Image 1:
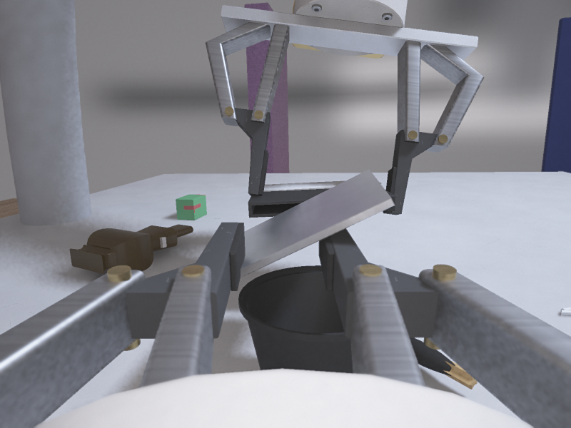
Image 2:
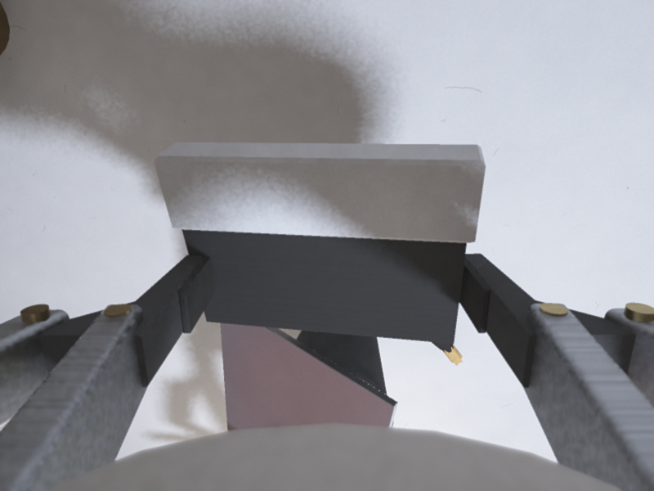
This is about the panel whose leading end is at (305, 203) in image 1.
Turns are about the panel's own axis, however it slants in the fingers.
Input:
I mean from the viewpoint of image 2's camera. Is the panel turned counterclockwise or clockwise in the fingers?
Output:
clockwise
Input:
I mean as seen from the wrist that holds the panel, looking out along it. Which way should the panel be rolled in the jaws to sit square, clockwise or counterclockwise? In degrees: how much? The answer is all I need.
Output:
clockwise, 28°
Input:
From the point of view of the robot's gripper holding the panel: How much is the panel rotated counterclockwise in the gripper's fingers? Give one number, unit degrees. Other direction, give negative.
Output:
28
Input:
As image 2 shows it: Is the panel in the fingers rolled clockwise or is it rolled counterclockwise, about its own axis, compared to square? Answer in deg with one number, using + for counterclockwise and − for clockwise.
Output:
-28
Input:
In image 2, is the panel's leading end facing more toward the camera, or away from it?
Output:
toward
